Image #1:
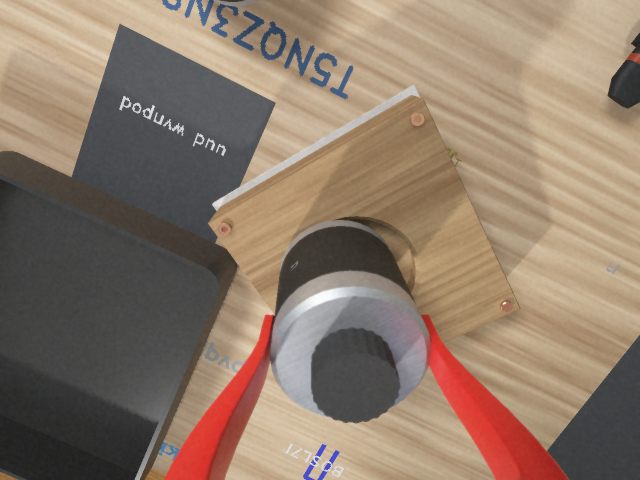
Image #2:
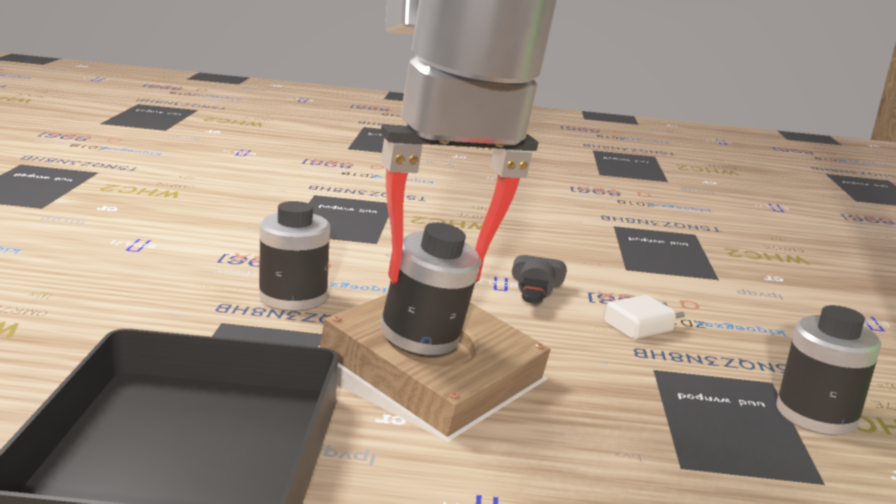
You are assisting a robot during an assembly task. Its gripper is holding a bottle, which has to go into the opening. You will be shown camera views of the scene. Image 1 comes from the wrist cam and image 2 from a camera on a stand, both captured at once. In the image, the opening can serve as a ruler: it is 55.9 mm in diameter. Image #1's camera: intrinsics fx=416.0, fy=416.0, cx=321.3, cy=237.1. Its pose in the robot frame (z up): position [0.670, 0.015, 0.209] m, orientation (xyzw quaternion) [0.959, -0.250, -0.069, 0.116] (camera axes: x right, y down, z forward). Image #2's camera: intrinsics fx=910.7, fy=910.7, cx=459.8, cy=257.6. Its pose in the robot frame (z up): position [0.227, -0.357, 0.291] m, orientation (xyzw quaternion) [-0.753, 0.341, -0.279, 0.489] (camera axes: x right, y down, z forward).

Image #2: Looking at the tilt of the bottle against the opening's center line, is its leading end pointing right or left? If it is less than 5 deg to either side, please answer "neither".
neither
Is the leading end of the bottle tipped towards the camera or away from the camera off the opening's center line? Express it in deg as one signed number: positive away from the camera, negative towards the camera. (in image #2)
-1
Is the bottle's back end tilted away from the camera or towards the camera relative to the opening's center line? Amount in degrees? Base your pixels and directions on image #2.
away, 1 deg
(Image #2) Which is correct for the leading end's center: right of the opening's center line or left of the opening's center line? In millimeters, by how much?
left, 8.8 mm
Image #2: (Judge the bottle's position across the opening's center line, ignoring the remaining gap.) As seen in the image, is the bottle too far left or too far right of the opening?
Too far left
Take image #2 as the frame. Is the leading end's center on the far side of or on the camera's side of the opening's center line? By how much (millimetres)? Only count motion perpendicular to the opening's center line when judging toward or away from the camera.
far side, 0.1 mm
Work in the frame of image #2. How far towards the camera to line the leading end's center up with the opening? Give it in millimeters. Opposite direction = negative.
0.1
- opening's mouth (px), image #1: (354, 278)
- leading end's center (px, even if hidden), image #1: (337, 272)
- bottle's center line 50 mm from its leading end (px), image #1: (348, 340)
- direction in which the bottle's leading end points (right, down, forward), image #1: [-0.04, -0.38, 0.92]
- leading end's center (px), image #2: (419, 334)
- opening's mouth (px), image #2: (432, 338)
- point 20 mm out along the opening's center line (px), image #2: (438, 311)
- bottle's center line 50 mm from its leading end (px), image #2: (436, 265)
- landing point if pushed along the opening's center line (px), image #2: (418, 335)
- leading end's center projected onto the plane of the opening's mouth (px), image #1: (337, 270)
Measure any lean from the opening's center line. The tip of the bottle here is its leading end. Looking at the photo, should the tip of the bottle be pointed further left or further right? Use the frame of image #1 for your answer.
It should be pointed further right.
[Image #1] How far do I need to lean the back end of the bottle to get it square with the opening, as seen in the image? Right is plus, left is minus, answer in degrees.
-2°
